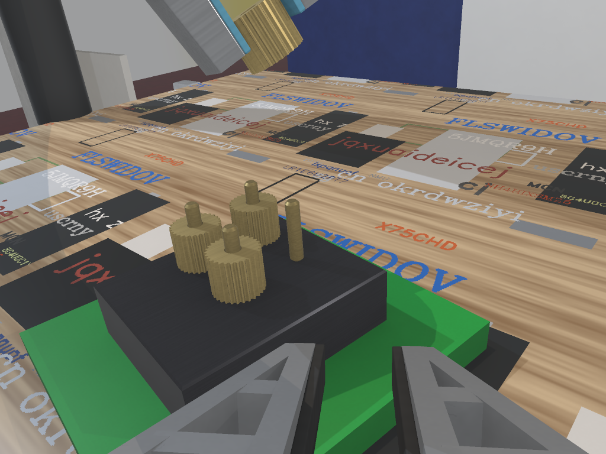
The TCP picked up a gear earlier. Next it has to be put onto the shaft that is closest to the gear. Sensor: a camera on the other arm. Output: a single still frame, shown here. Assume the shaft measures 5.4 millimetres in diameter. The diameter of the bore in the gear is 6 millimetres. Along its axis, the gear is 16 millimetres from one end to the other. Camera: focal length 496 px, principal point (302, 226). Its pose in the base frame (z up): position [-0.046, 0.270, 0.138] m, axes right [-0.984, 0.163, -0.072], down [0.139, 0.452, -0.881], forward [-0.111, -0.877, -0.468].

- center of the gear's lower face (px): (277, 56)
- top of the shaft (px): (291, 200)
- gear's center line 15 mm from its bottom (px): (250, 13)
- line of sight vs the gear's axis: 82°
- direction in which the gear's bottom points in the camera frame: [0.53, 0.73, 0.43]
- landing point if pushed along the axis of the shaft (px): (290, 199)
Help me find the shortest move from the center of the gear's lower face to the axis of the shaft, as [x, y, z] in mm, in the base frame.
[-0.4, 1.0, 0.0]
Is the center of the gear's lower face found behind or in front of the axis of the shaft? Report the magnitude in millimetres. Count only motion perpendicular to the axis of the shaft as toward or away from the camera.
behind, 1 mm
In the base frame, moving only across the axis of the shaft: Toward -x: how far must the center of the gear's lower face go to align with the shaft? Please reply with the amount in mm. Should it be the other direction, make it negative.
0
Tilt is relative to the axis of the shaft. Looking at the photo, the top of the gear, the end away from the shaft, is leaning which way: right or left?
left
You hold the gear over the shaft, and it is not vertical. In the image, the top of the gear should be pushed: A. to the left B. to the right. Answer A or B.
B
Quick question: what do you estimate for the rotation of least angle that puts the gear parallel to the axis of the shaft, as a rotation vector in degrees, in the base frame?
[-2, -28, 0]
